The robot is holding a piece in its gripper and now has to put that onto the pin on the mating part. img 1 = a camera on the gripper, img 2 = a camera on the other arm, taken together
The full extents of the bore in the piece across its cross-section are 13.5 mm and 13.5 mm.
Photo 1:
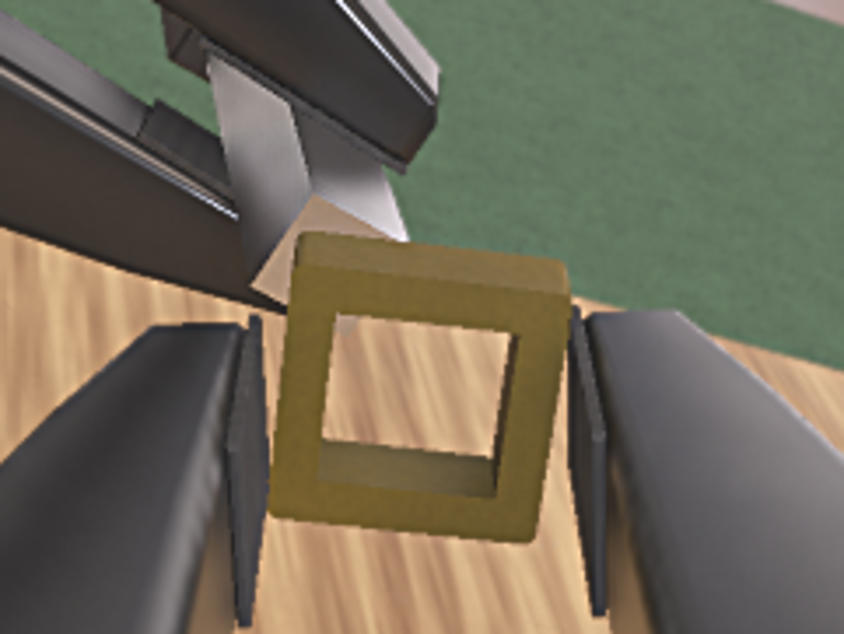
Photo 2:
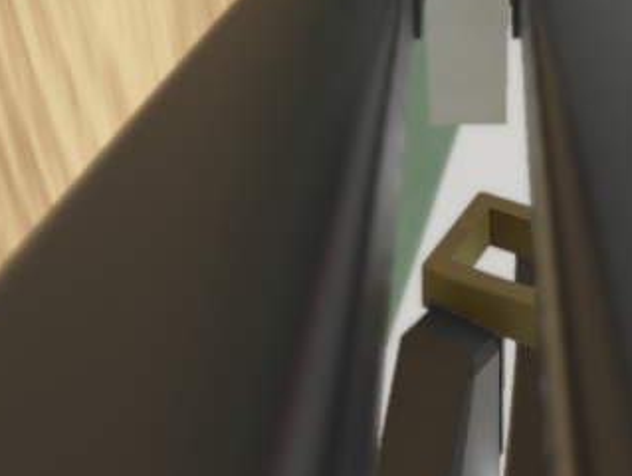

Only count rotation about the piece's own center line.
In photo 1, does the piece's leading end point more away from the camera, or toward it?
away

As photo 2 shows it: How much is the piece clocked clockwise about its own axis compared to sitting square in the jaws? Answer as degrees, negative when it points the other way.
-9
